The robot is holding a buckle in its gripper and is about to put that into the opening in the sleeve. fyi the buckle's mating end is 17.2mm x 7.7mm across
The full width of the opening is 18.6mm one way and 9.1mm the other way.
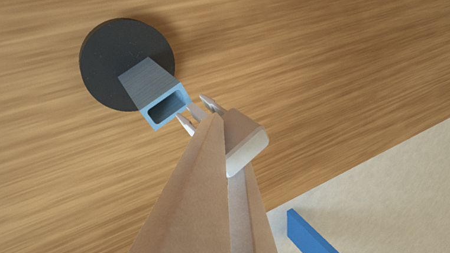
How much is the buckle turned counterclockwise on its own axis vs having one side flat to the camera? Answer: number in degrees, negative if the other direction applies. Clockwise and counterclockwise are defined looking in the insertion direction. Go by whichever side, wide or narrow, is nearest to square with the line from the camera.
-15
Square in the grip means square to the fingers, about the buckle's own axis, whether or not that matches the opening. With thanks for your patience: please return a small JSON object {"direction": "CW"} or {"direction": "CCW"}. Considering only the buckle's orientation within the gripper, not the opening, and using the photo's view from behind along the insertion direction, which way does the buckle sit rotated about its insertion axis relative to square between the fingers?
{"direction": "CW"}
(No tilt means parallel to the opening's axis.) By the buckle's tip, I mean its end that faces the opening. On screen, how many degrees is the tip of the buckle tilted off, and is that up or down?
3°, up
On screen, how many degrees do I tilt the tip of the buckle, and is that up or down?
3°, down
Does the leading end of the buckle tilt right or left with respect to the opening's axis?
left
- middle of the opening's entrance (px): (167, 107)
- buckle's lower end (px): (192, 109)
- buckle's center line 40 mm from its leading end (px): (246, 152)
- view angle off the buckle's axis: 37 deg
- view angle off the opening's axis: 27 deg
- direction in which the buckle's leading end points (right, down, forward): [-0.53, -0.41, 0.74]
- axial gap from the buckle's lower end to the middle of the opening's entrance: 9.9 mm
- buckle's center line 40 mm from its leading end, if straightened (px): (236, 150)
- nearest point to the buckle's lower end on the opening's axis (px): (174, 114)
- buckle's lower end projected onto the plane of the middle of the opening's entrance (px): (184, 102)
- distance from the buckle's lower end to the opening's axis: 8.6 mm
